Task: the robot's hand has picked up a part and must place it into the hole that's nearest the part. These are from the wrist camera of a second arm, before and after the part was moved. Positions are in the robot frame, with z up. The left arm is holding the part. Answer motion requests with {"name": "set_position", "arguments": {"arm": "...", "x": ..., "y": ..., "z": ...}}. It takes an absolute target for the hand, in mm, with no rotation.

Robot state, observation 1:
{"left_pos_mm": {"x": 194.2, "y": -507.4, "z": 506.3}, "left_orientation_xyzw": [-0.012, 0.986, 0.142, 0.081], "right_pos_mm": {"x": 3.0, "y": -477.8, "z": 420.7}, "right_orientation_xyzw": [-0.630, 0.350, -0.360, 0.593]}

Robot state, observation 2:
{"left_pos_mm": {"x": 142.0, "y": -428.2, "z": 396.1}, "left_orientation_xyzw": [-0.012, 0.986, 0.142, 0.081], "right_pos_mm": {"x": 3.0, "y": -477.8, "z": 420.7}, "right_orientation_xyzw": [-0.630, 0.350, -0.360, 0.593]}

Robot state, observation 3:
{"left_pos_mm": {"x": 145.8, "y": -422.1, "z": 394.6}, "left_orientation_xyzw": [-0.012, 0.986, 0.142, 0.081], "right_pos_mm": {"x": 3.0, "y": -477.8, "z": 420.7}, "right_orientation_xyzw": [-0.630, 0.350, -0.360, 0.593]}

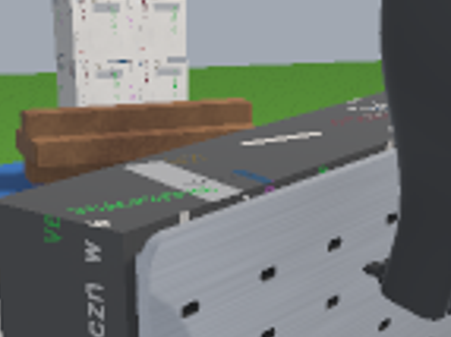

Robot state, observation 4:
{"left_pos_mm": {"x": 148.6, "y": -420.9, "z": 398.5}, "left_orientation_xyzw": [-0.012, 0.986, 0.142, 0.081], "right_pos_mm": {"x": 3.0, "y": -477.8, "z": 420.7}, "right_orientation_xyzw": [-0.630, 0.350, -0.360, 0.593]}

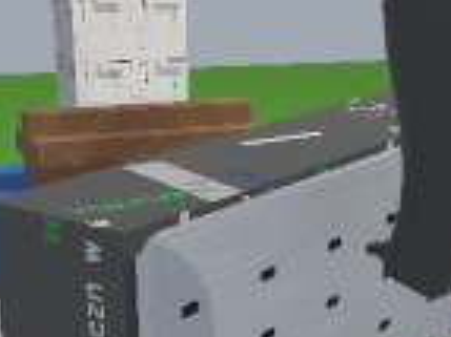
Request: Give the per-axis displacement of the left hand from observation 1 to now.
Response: {"x": -45.6, "y": 86.5, "z": -107.8}
